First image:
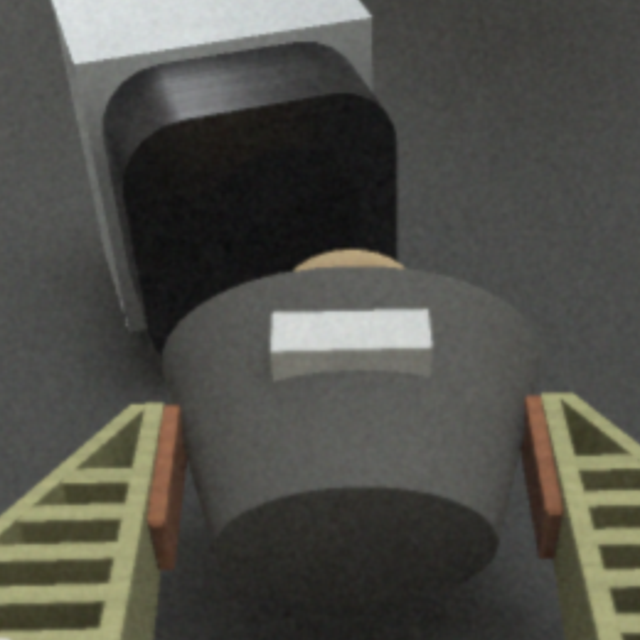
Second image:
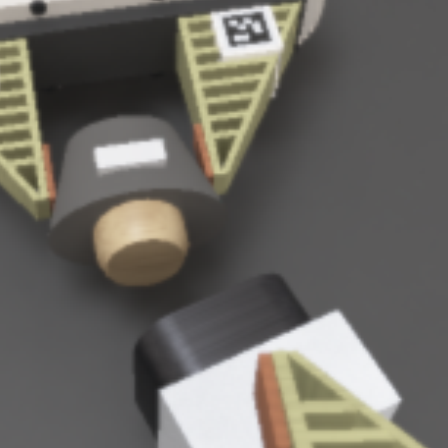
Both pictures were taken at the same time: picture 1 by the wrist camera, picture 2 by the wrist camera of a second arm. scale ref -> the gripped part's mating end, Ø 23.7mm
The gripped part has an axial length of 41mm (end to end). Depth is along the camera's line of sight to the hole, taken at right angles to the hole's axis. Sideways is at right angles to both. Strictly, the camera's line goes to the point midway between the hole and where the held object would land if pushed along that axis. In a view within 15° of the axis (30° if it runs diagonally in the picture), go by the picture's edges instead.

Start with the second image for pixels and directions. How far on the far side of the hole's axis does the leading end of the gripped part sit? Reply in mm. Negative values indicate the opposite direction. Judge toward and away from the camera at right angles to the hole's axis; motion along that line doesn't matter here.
-2.2
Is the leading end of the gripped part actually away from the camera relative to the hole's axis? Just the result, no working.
no
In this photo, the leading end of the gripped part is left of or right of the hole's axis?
left
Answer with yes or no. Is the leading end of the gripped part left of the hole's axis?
yes
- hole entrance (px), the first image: (282, 223)
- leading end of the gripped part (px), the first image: (350, 312)
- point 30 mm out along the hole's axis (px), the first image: (345, 345)
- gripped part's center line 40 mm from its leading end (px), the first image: (356, 545)
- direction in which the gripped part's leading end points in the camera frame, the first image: [-0.03, -0.71, 0.71]
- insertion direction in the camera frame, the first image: [-0.32, -0.66, 0.67]
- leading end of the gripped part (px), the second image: (145, 263)
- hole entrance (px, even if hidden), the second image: (200, 341)
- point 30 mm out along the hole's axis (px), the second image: (145, 251)
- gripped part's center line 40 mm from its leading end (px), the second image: (121, 144)
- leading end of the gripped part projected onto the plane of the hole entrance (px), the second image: (192, 342)
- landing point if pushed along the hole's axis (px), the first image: (296, 211)
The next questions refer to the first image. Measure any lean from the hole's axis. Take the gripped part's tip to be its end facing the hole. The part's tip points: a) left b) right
b
